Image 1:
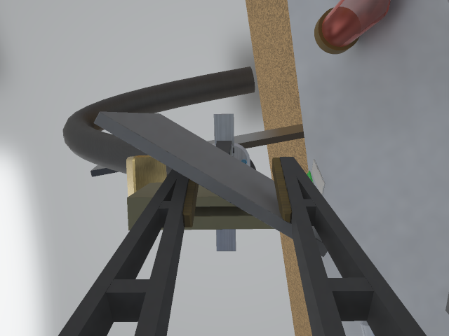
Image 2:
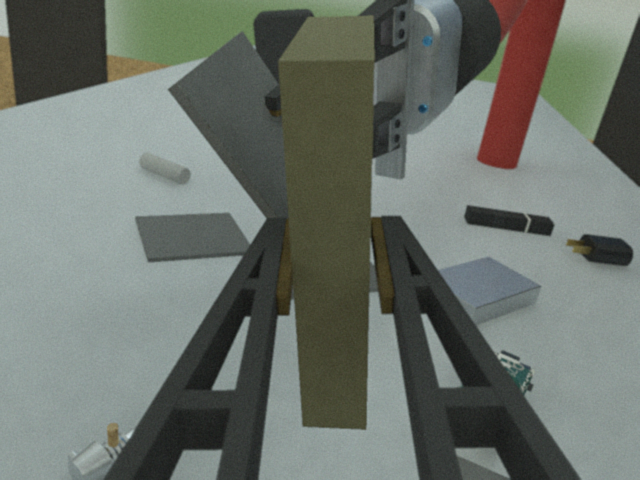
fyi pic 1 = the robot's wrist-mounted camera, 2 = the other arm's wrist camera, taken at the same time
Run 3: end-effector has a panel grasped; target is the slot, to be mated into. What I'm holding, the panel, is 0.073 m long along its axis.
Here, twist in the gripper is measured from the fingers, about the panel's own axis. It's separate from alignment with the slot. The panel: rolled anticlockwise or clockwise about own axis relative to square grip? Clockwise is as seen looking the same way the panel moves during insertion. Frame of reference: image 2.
clockwise
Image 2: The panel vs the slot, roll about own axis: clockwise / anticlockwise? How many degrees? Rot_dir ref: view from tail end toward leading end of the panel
31.7° clockwise
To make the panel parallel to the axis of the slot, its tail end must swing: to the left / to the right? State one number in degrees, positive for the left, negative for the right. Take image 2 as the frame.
1.4
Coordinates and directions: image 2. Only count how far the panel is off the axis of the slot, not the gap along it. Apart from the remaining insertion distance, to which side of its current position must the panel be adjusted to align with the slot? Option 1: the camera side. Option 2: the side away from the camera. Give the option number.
1
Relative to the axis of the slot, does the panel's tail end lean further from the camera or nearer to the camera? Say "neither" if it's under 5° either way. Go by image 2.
neither
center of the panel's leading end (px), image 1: [224, 155]
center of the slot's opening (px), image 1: [225, 211]
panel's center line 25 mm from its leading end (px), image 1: [221, 162]
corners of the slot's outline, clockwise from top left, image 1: [149, 207], [301, 205], [301, 215], [150, 217]
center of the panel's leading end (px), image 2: [249, 188]
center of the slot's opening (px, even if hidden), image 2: [339, 189]
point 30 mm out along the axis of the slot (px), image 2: [344, 150]
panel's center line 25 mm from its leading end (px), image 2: [267, 155]
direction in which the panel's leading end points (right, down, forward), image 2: [-0.11, 0.51, -0.85]
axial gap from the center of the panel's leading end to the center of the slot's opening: 0 mm
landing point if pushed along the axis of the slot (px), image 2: [249, 189]
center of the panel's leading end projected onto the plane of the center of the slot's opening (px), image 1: [224, 155]
